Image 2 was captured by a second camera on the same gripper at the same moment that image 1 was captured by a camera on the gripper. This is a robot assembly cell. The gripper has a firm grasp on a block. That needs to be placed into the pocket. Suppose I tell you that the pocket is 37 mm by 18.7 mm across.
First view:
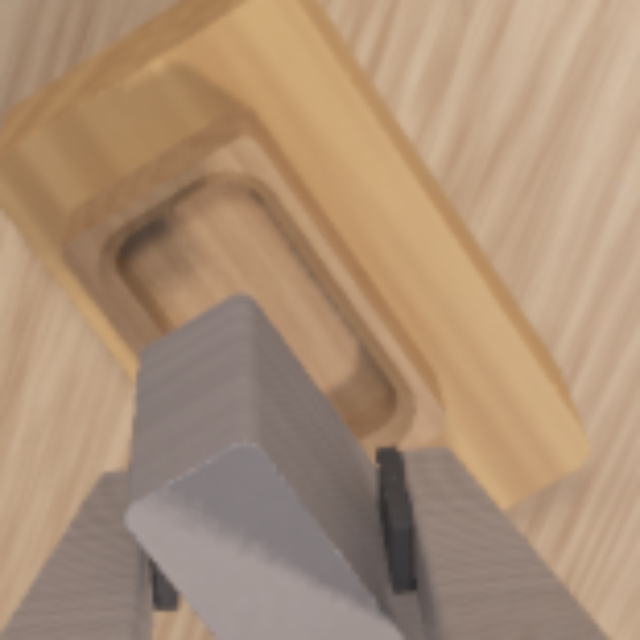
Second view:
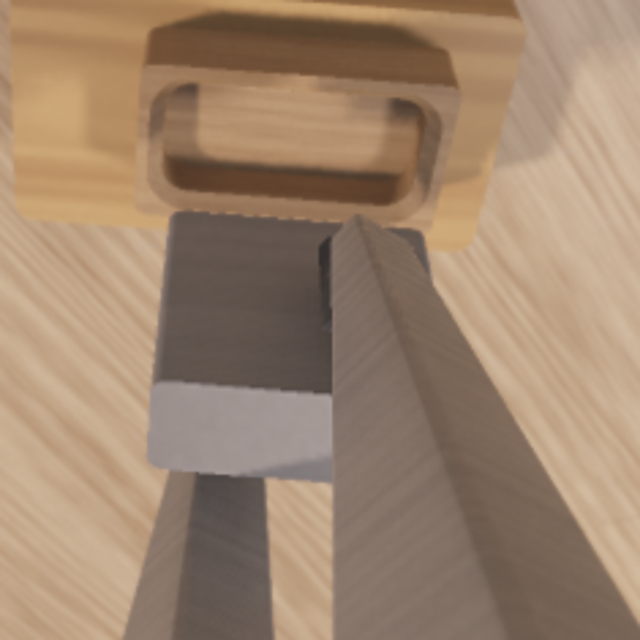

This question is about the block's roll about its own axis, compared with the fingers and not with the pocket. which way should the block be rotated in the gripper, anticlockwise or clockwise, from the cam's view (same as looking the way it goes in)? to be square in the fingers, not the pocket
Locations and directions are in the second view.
clockwise
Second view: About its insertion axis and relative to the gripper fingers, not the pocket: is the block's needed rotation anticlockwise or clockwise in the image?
clockwise
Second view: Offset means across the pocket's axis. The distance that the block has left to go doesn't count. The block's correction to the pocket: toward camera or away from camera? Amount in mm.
Toward camera, 0.9 mm.
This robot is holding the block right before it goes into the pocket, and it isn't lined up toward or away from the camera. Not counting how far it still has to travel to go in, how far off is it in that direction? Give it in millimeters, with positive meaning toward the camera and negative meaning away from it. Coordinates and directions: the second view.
-0.9 mm
